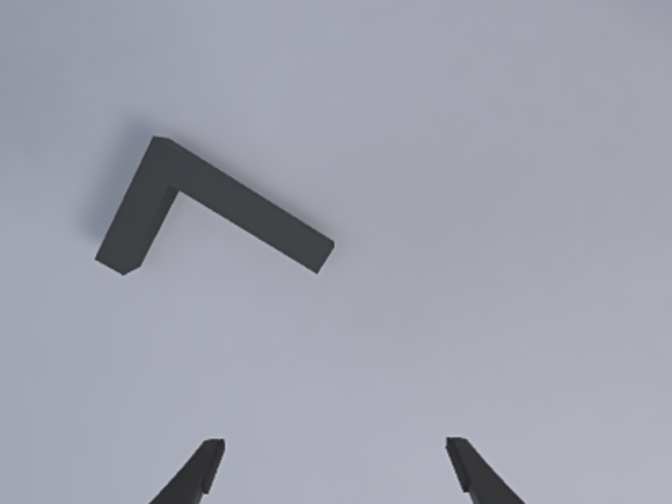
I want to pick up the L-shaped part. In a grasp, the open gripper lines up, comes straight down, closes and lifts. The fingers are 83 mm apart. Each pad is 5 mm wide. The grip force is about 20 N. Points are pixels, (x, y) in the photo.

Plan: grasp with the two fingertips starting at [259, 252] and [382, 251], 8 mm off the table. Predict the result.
It slips out as the fingers close.
